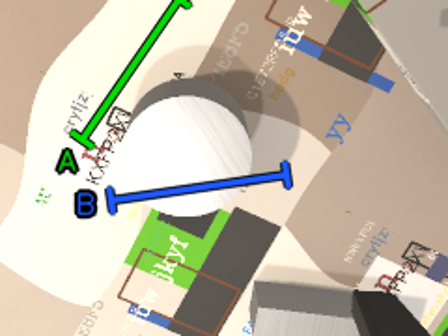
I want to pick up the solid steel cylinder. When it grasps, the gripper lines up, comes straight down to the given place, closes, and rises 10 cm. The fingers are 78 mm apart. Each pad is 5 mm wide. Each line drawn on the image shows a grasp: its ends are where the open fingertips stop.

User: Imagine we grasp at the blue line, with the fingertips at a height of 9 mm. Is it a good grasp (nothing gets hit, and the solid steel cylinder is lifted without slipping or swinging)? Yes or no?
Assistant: No
